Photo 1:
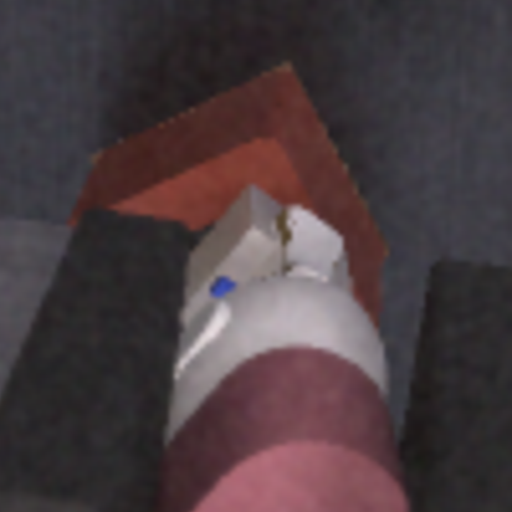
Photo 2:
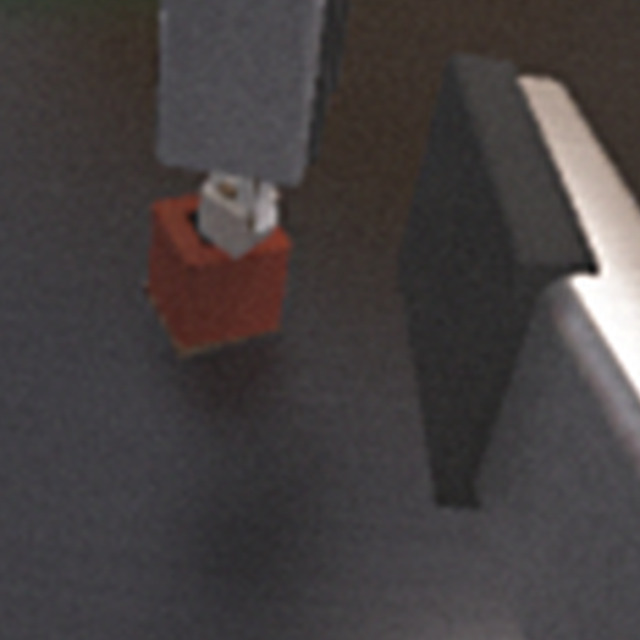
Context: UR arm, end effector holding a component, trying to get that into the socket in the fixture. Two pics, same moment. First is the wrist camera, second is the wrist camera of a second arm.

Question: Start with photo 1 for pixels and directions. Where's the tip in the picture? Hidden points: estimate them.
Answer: x=260, y=259

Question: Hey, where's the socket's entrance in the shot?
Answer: x=219, y=289

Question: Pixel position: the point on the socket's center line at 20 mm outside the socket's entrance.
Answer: x=187, y=414

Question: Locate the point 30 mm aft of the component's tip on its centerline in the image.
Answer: x=273, y=463

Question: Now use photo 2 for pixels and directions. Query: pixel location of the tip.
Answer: x=235, y=233

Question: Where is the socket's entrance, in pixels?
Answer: x=220, y=224

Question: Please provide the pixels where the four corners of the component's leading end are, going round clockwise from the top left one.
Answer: x=199, y=232, x=234, y=210, x=271, y=234, x=236, y=258

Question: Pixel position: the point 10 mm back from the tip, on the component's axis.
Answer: x=240, y=185

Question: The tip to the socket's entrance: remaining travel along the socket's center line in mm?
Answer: 0.7 mm

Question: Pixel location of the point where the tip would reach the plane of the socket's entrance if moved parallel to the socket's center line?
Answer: x=235, y=237

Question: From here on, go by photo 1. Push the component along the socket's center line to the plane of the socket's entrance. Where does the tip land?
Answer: x=261, y=256

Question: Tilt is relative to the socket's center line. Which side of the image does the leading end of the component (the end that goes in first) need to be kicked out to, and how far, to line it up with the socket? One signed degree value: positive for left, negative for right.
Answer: -6°

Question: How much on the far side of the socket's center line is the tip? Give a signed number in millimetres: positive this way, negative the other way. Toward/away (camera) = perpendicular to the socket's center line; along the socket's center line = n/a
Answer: -3.1

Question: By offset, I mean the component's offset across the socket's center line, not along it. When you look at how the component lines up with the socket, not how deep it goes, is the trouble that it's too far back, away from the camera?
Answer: No

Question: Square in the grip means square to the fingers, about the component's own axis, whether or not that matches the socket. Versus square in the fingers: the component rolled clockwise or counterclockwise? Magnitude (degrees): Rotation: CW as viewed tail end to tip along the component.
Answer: Clockwise, 31°

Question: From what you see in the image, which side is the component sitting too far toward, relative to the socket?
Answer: The right

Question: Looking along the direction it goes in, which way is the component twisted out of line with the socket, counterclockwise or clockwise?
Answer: It's twisted 24° counterclockwise out of line.

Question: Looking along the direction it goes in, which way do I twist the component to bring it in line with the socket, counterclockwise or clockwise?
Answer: Twist it 24° clockwise.
